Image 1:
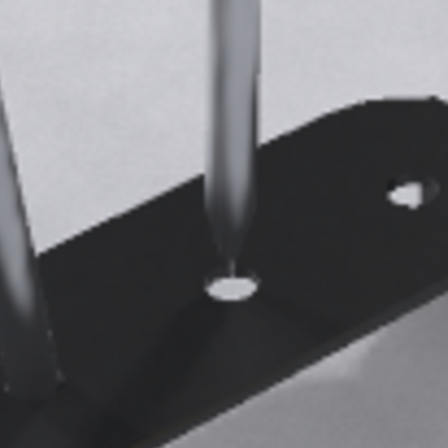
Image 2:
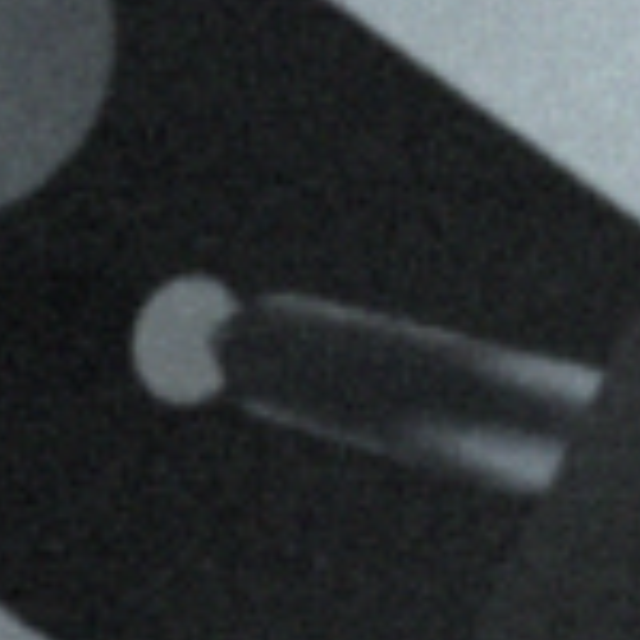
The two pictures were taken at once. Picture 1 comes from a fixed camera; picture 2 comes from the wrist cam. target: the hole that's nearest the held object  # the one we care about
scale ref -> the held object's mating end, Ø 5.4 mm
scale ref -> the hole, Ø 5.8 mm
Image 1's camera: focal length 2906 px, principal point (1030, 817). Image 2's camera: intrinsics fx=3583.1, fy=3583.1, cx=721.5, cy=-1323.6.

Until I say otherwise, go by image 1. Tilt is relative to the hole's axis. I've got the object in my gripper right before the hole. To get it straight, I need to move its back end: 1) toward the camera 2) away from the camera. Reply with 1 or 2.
1

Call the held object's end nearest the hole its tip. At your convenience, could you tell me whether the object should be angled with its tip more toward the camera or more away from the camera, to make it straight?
Away

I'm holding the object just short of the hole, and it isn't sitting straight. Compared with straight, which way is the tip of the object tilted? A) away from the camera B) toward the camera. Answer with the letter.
B

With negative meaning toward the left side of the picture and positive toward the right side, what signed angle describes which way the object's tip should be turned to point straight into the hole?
+8°
